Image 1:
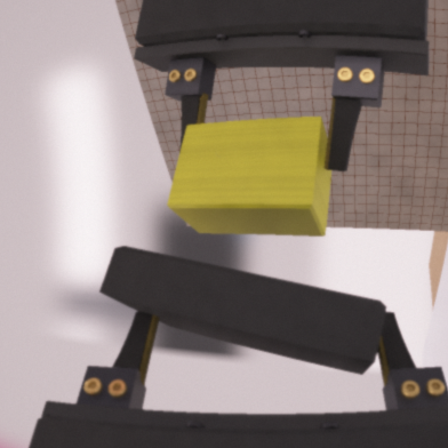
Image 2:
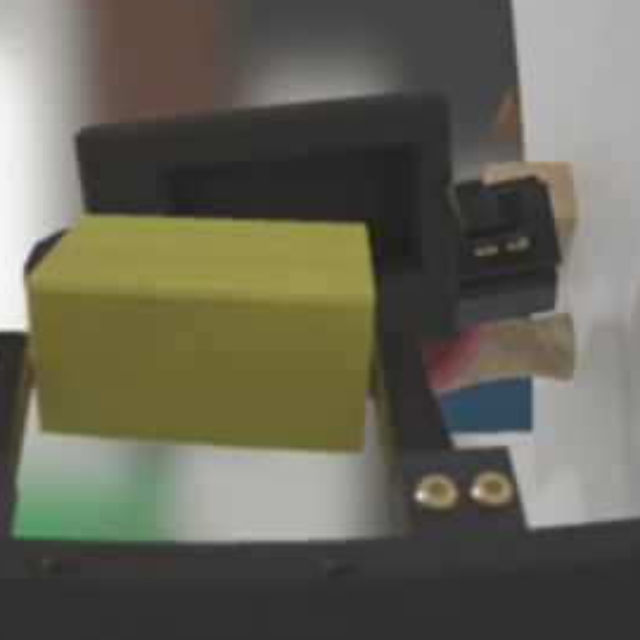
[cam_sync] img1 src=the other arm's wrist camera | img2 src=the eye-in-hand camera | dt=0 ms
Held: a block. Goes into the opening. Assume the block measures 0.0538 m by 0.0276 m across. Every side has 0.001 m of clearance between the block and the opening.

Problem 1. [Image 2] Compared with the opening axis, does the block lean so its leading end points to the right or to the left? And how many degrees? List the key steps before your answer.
Leading end at (222, 286)
30 mm back along its center line: (200, 354)
If it were straight, that would be at (222, 347)
The difference has a component of 22.3 px to the left
At about 6.17 px/mm, that's 22.3 / 6.17 = 3.6 mm
Its rear end leans asin(3.6 / 30) = 7° that way, so its leading end points to the right
Answer: Right, 7 deg
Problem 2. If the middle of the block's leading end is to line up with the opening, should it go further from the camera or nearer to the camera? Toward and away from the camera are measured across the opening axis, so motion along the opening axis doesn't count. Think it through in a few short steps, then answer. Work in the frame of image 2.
Image 2: leading end at (222, 286), opening at (297, 224)
Image 1: leading end at (247, 222), opening at (275, 300)
Let g be the gap along the axis, d the offset away from image 2's camera, and s the offset to the right in image 2
s ≈ -17.3 mm
In image 2 it looks 7.0 mm out along the axis: 0.28 g + 0.95 d + 0.16 s = 7.0
In image 1 it looks 25.2 mm out along the axis: 0.98 g + 0.19 d + 0.03 s = 25.2
Solving: g = 25.7 mm, d = 2.7 mm
Answer: Nearer
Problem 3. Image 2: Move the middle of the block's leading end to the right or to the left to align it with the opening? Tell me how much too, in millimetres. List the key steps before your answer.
Leading end at (222, 286), opening at (297, 224)
Gap along the axis ≈ 25.6 mm
Pushed straight in, it lands at (222, 247)
Its miss has a component of 78.4 px to the left
Scale that way ≈ 4.52 px/mm
Offset = 78.4 / 4.52 = 17.3 mm
Answer: Right, 17.3 mm
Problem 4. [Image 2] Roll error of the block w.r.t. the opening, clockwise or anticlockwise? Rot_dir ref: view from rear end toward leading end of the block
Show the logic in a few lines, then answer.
Across its leading end, its midline runs from (92, 280) to (356, 291)
Matched to the opening, that would run from (93, 294) to (356, 276)
So it's rolled about 7° clockwise
Answer: Clockwise
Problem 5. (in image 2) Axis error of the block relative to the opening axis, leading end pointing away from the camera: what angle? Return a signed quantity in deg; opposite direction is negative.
-2
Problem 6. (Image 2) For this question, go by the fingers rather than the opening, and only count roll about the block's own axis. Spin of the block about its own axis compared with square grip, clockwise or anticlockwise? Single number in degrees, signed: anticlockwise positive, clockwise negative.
0
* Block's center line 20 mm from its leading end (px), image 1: (255, 174)
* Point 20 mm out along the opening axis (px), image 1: (289, 248)
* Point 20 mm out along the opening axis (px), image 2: (306, 250)
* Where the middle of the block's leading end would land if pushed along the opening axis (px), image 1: (227, 287)
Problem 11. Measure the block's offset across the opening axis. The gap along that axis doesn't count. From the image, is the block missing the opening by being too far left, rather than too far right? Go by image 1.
Yes
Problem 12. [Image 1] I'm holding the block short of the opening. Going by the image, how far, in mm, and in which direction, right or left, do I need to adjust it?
17.5 mm, right
